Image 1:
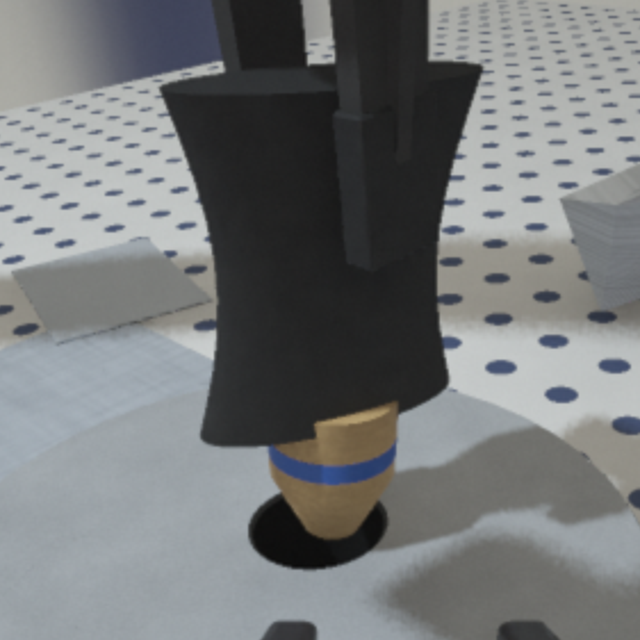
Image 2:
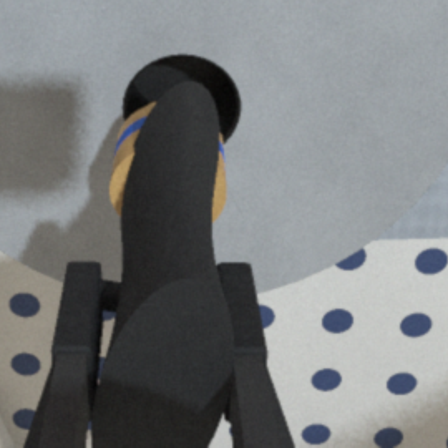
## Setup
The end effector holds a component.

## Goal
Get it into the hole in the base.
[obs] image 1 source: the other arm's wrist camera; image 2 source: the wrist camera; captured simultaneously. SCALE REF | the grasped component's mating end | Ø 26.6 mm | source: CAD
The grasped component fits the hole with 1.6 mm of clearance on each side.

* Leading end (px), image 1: (332, 522)
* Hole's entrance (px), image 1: (317, 523)
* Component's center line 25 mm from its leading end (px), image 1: (332, 422)
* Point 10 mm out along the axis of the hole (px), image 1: (313, 487)
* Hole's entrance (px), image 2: (181, 108)
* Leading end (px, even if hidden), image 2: (171, 116)
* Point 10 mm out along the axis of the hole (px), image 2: (182, 127)
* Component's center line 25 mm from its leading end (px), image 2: (168, 174)
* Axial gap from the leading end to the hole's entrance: 0.8 mm
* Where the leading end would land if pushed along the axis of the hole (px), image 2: (171, 115)
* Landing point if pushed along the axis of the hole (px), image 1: (332, 525)
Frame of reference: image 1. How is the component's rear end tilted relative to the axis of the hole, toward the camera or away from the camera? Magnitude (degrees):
1° away
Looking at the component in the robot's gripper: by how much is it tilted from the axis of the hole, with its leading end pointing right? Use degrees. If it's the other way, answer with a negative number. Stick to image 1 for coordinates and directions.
-6
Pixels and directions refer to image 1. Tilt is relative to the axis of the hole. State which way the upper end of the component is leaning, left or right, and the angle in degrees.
Right, 6 degrees
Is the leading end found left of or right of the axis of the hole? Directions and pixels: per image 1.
Right
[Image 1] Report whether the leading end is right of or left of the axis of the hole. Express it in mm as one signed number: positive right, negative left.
3.2
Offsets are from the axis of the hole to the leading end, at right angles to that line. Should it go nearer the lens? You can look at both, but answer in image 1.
No
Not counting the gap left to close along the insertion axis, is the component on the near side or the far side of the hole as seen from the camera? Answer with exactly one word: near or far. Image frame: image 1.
near
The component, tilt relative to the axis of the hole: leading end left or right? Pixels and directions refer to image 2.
Right
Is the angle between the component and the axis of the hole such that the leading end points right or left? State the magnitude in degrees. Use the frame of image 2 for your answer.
3° right
